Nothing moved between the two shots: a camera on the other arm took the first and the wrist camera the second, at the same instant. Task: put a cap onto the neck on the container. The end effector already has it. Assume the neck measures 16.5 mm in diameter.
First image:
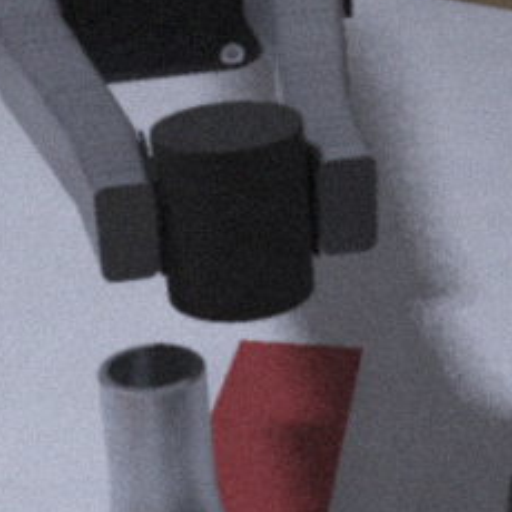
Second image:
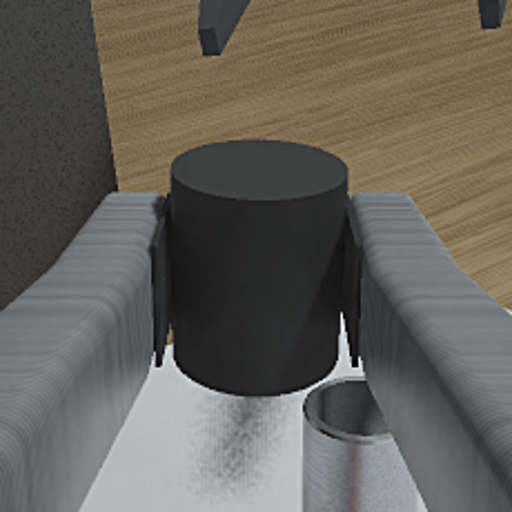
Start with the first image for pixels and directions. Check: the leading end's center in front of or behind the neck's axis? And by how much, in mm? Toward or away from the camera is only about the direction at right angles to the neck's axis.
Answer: 3.4 mm behind

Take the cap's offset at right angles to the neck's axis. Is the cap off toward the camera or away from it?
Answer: away

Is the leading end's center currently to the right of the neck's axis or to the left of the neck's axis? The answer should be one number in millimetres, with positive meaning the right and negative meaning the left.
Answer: 14.5

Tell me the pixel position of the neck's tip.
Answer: x=151, y=367

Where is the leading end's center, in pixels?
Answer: x=241, y=291

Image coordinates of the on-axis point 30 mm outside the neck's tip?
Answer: x=132, y=180

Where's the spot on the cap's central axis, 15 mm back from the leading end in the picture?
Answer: x=232, y=198

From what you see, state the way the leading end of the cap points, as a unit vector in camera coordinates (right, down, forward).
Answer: [0.10, 0.88, 0.46]

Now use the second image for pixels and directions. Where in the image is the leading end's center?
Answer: x=255, y=351

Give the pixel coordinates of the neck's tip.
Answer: x=362, y=406

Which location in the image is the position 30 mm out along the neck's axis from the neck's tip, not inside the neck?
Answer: x=370, y=203

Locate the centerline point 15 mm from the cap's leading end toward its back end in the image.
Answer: x=257, y=248

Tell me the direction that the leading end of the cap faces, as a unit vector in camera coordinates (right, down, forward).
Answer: [-0.02, 0.94, 0.33]

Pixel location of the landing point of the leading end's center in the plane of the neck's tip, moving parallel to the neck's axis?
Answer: x=255, y=414

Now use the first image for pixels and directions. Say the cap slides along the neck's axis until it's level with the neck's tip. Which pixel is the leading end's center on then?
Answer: x=245, y=348

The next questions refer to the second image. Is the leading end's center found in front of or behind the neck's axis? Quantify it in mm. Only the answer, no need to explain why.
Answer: 2.8 mm in front

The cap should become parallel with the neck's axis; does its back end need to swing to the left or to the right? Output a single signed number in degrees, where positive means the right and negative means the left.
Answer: -1
